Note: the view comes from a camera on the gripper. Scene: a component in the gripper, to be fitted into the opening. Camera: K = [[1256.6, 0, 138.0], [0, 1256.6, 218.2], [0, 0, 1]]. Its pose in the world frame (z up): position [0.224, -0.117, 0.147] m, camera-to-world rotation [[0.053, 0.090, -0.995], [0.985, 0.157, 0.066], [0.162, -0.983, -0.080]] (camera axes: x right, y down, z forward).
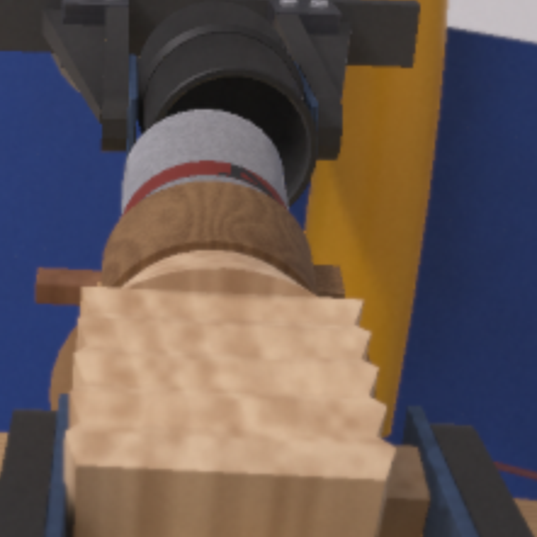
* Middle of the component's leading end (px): (203, 176)
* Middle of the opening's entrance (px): (232, 151)
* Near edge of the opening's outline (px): (217, 79)
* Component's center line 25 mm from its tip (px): (206, 264)
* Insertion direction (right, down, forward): [-0.01, -0.35, 0.94]
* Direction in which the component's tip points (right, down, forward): [0.02, -0.53, 0.85]
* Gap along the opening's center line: 21.9 mm
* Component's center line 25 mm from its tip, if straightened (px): (213, 233)
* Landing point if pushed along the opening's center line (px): (196, 137)
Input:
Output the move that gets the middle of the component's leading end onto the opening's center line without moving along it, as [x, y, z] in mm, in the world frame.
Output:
[-0.4, 6.7, -1.4]
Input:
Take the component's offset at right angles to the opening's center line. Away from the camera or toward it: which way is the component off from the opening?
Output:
toward
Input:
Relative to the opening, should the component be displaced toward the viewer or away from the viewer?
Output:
Away from the viewer
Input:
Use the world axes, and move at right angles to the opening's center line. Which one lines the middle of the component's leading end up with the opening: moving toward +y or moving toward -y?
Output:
+y
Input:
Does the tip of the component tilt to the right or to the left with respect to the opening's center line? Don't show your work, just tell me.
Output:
Right
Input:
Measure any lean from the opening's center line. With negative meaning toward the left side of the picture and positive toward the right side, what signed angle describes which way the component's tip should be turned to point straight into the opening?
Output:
-4°
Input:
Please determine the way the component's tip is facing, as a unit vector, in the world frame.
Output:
[-0.89, 0.00, 0.46]
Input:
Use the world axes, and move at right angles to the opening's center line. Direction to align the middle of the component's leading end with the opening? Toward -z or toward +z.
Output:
-z
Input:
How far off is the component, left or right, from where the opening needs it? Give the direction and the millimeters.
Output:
5.7 mm left
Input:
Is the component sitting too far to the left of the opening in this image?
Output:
Yes
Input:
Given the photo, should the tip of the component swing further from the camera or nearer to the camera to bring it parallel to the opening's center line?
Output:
Further
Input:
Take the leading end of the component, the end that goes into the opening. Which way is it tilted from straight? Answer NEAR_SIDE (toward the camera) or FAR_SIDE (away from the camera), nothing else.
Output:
NEAR_SIDE
